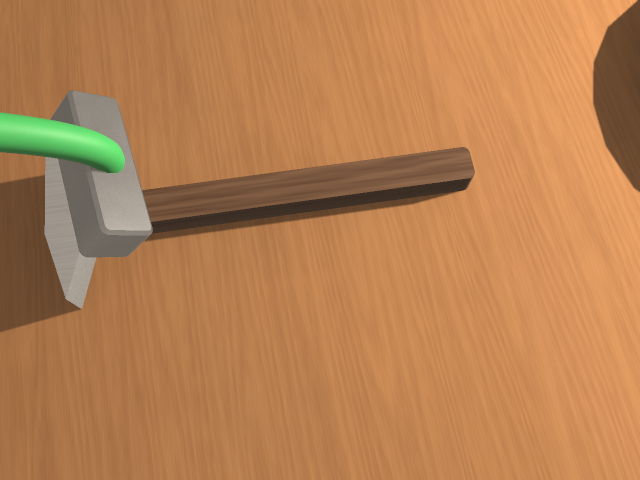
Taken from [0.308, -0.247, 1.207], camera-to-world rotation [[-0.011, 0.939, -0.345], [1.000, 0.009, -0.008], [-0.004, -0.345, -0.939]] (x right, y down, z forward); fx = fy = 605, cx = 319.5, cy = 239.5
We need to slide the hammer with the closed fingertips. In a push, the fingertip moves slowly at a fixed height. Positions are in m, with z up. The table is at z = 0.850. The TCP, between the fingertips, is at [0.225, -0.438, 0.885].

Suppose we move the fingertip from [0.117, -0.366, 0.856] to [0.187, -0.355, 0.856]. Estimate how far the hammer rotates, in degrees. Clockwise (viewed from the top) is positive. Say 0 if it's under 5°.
42
